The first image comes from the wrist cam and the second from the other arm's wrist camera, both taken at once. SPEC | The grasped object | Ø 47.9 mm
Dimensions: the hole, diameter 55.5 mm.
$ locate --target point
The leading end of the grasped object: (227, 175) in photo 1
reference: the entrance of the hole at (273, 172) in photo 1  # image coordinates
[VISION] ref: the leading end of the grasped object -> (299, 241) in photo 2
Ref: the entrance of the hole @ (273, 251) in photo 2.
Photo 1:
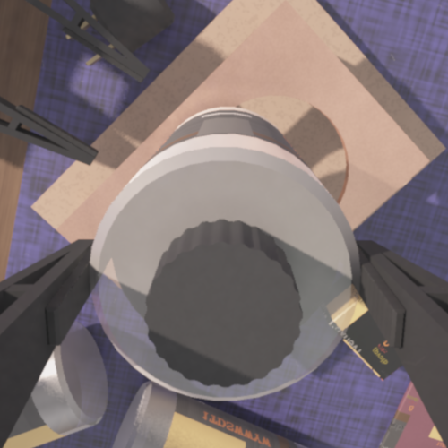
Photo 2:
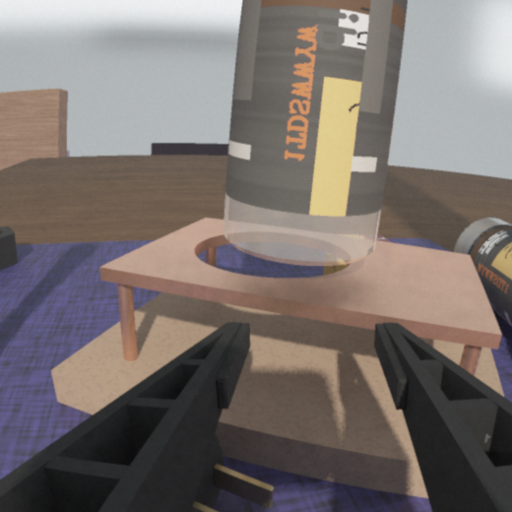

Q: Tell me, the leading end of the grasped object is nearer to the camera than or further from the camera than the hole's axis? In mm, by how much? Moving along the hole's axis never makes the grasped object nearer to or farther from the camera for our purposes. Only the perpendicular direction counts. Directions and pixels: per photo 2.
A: 15.1 mm nearer

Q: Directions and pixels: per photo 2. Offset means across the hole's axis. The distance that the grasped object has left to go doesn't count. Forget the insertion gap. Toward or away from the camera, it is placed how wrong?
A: Too much toward the camera

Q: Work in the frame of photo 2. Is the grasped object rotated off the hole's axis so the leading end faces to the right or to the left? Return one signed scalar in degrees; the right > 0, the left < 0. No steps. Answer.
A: -1

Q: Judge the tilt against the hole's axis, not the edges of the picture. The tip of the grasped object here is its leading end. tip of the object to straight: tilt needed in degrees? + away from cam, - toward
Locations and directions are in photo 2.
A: -2°

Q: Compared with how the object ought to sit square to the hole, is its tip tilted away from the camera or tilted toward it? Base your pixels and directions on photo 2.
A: Away from the camera
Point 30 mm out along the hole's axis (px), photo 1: (284, 190)
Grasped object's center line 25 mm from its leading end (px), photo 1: (226, 191)
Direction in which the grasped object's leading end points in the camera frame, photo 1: [0.02, -0.23, 0.97]
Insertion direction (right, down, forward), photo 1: [-0.01, -0.23, 0.97]
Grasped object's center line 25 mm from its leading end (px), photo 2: (307, 163)
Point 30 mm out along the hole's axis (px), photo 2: (278, 166)
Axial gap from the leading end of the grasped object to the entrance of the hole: 8.2 mm
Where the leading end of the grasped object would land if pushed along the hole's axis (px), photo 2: (297, 266)
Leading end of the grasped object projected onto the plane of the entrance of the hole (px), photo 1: (226, 170)
